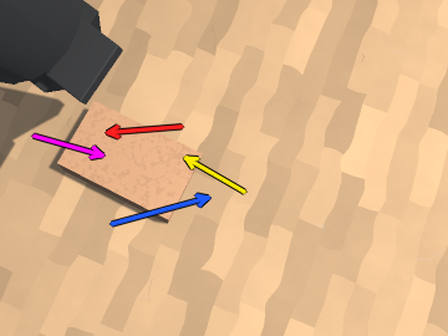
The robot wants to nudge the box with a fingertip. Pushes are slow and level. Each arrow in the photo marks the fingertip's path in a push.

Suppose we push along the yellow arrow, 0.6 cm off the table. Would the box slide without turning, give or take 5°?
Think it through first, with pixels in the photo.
The push goes from (244, 191) to (186, 158).
In the photo, it goes mostly left.
The center of mass is at (131, 162).
The push's line passes above the center of mass.
Pushing left, above the center of mass, turns it counterclockwise.
Answer: No.
